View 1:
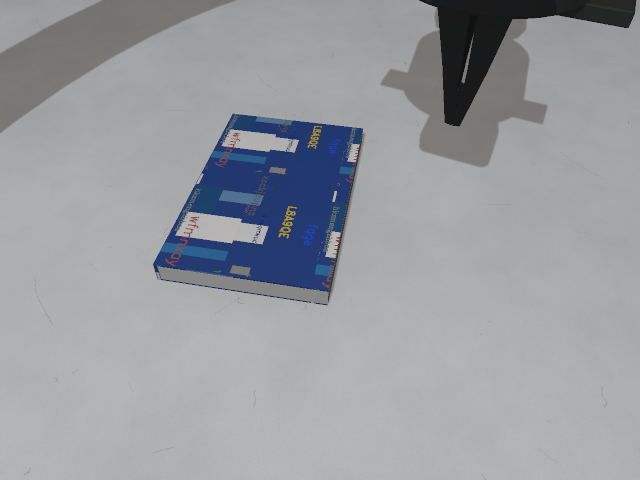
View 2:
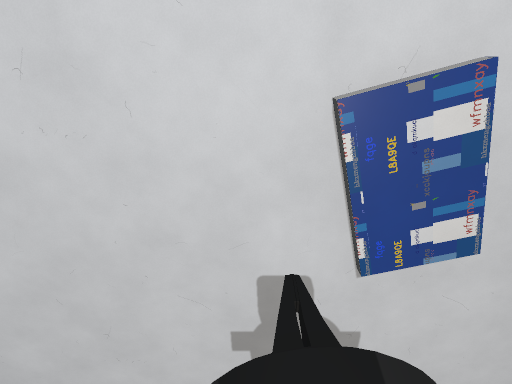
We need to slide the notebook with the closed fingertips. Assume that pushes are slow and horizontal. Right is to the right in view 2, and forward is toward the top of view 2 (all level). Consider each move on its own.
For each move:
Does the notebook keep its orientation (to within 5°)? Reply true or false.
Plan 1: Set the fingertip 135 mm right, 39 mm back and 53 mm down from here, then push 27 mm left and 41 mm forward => true
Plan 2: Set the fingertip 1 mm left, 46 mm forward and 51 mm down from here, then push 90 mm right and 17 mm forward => false
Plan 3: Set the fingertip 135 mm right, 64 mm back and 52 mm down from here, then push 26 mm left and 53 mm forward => true
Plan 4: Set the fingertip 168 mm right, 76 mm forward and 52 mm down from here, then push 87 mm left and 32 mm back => false
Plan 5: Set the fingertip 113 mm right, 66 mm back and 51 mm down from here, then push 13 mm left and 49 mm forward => true
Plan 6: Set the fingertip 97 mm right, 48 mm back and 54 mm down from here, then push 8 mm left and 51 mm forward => true
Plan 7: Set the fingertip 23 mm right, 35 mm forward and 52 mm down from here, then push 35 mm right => true
